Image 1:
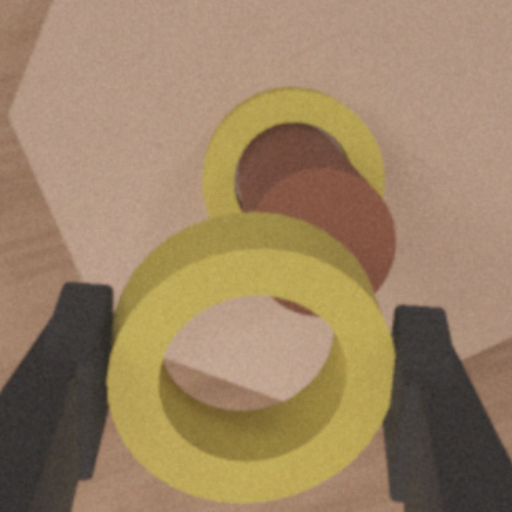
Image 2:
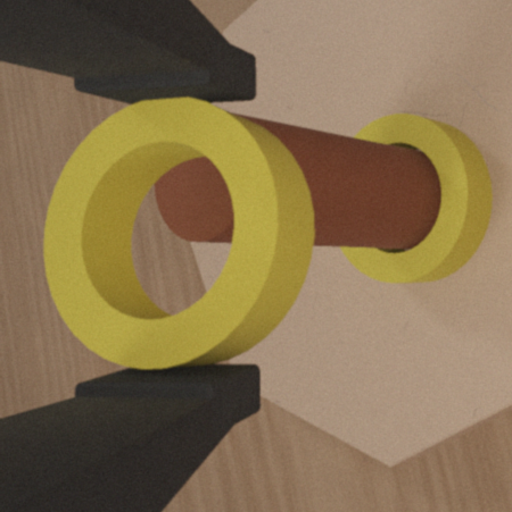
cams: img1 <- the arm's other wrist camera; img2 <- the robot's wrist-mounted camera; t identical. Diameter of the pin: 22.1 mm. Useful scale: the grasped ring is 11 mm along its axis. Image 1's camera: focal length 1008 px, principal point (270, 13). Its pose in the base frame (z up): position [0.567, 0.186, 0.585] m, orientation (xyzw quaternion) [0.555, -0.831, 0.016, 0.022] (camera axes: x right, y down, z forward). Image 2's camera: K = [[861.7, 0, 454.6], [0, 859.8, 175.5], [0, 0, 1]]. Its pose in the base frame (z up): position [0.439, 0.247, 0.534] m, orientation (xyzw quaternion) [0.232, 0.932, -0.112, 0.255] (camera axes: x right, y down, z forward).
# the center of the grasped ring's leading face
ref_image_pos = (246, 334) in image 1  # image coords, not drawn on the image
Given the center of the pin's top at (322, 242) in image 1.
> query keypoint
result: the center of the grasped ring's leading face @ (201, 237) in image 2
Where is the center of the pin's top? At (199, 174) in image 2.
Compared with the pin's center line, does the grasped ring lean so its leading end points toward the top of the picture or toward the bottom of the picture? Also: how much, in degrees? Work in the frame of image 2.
Down, 5.2°
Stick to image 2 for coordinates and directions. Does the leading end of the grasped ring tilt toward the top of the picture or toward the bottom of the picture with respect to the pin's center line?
Down
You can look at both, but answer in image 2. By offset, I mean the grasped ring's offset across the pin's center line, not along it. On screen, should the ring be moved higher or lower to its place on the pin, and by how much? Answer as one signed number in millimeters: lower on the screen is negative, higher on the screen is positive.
+9.6 mm
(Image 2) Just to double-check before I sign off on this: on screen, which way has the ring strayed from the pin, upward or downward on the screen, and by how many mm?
Downward, 9.6 mm
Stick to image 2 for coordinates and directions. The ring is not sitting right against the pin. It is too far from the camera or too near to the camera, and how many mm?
Too near to the camera, by 12.1 mm.
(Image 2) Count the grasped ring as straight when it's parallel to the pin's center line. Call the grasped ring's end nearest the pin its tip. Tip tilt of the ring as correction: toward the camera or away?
As correction, the tip should be tilted 13.9° toward the camera.
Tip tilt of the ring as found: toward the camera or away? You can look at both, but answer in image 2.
As found, the tip is tilted 13.9° away from the camera.
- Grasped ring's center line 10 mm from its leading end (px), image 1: (253, 377)
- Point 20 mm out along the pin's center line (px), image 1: (338, 277)
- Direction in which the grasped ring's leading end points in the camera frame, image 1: [-0.10, -0.25, 0.96]
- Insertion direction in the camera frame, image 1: [-0.05, 0.00, 1.00]
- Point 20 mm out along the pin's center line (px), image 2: (90, 161)
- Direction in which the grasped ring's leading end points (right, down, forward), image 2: [0.30, 0.17, 0.94]
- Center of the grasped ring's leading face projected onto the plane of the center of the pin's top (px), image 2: (247, 238)
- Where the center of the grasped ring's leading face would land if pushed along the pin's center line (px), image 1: (245, 314)
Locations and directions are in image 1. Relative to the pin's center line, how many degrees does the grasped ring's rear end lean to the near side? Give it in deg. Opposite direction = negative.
-14.8
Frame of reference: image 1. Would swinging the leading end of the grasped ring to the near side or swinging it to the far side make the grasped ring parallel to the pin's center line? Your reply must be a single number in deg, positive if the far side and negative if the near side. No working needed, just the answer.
14.8
